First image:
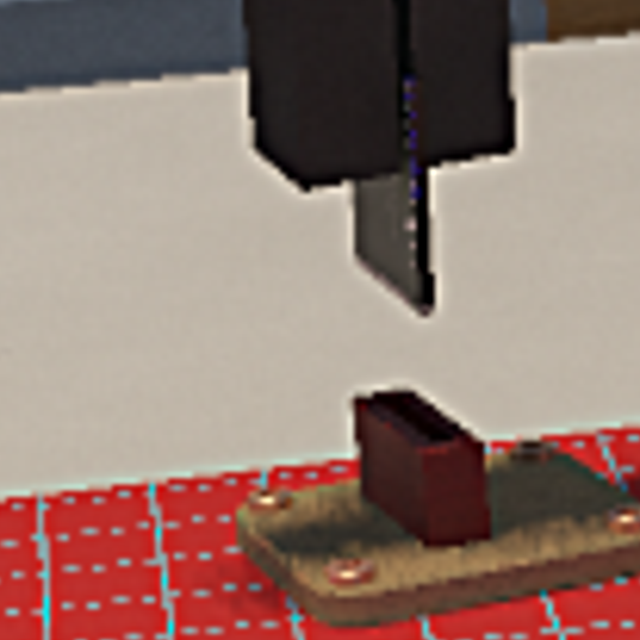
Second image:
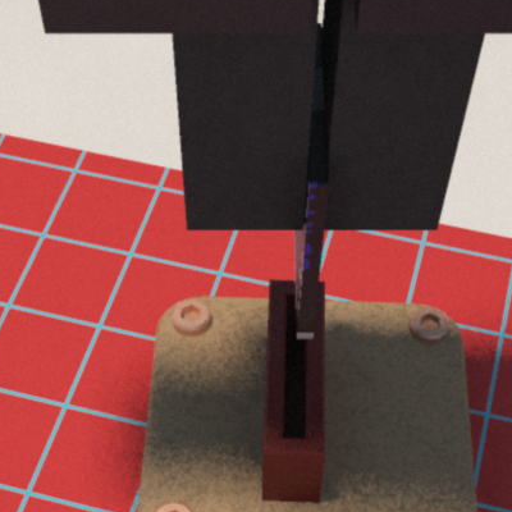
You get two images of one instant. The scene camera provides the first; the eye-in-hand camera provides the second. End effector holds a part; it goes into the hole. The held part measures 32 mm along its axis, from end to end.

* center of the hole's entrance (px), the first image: [415, 417]
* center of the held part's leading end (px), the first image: [395, 289]
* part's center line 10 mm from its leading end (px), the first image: [391, 217]
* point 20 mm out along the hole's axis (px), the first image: [402, 270]
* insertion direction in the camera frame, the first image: [0.12, 0.93, 0.35]
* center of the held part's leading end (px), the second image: [302, 262]
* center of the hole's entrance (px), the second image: [295, 361]
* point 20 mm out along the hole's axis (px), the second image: [301, 273]
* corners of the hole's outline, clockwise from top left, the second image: [286, 292], [307, 292], [305, 436], [283, 436]
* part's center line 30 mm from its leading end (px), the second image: [315, 111]
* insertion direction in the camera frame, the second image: [0.00, 0.59, 0.81]
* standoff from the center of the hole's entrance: 16.3 mm
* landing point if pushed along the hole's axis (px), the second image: [297, 333]
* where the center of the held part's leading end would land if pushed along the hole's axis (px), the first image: [405, 408]
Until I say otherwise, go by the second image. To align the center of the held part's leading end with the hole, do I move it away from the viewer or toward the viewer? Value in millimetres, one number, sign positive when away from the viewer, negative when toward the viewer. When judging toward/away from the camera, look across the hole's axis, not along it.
-4.9
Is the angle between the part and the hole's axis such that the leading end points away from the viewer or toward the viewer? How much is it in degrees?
away, 5 degrees
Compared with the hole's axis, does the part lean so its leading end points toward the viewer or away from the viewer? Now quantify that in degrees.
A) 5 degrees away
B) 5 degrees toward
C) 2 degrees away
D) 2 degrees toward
A
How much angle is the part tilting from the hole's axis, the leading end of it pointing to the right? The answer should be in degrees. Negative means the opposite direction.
-1
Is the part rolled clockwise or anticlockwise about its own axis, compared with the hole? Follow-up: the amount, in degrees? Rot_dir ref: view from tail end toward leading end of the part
anticlockwise, 2 degrees
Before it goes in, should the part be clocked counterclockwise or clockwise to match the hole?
clockwise
